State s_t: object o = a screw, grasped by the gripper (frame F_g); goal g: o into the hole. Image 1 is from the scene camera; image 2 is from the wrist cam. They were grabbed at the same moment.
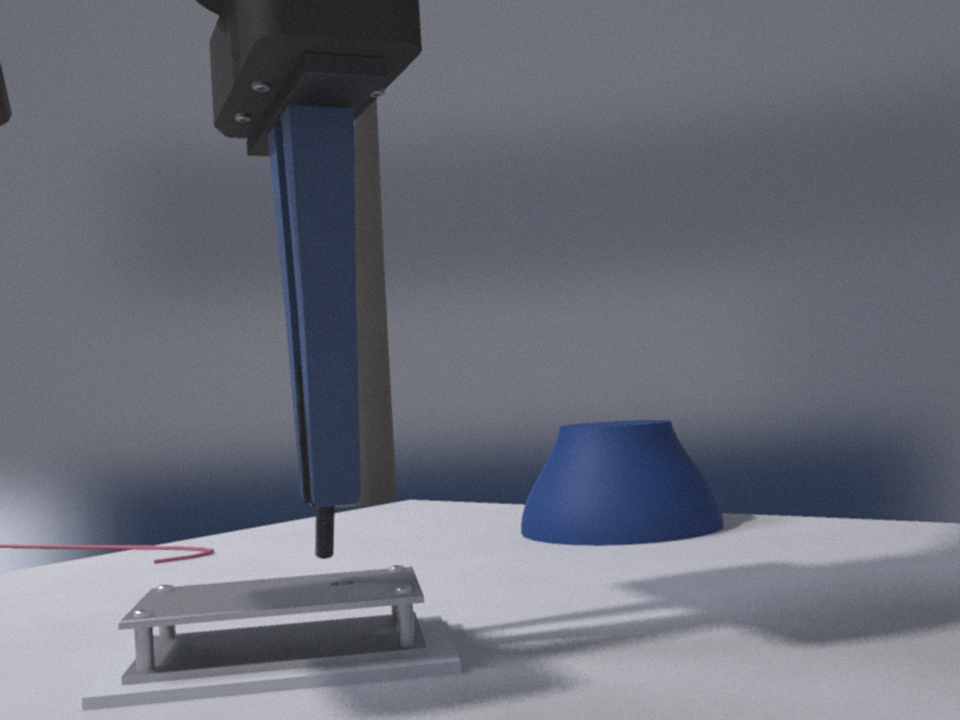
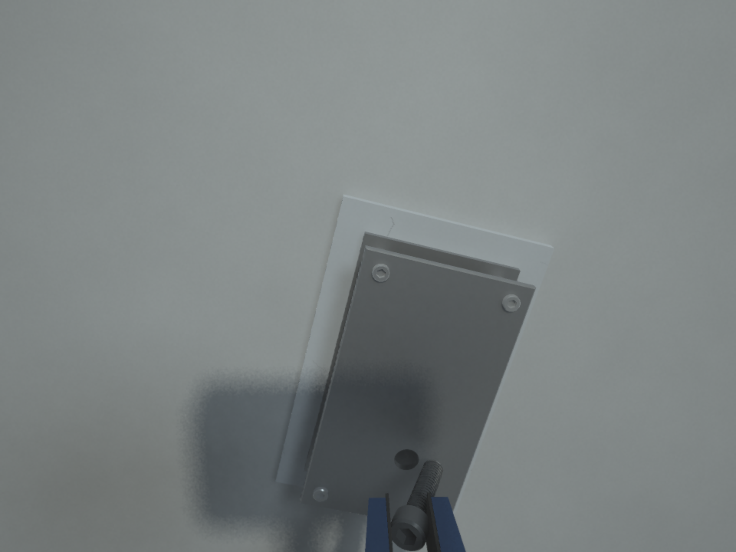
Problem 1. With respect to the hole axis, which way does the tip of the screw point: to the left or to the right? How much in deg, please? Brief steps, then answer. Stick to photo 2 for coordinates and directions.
Tip at x=433, y=467
20 mm back along its center line: x=414, y=516
If it were straight, that would be at x=444, y=520
The difference has a component of 28.8 px to the left
At about 4.01 px/mm, that's 28.8 / 4.01 = 7.2 mm
Its back end leans asin(7.2 / 20) = 21° that way, so its tip points to the right
So: 21° right
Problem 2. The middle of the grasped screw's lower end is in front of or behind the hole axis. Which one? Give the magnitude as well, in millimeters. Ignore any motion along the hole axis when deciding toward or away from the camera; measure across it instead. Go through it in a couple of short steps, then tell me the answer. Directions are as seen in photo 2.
Photo 2: tip at x=433, y=467, hole at x=406, y=459
Photo 1: tip at x=324, y=554, hole at x=342, y=583
Let g be the gap along the axis, d the offset away from photo 2's camera, and s the offset to the right in photo 2
s ≈ 7.4 mm
In photo 2 it looks 3.1 mm out along the axis: 0.61 g + 0.79 d - 0.03 s = 3.1
In photo 1 it looks 9.3 mm out along the axis: 0.98 g + 0.07 d + 0.17 s = 9.3
Solving: g = 8.4 mm, d = -2.3 mm
So: 2.3 mm in front
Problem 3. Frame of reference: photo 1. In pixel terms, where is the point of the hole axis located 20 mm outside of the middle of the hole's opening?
x=338, y=518
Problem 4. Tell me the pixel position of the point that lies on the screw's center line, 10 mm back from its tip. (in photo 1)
x=324, y=526
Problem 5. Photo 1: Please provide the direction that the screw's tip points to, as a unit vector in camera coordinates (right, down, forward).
[-0.07, 0.94, 0.33]
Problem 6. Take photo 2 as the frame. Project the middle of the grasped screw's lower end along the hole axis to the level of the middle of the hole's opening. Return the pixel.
x=429, y=449
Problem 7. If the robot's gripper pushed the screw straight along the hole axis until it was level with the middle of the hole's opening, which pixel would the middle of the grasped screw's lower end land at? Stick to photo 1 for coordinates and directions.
x=325, y=581
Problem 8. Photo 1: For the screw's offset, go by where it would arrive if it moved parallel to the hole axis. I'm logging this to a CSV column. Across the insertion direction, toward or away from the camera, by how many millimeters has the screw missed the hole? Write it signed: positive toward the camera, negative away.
-5.9
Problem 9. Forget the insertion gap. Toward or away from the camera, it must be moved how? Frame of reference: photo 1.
Toward the camera
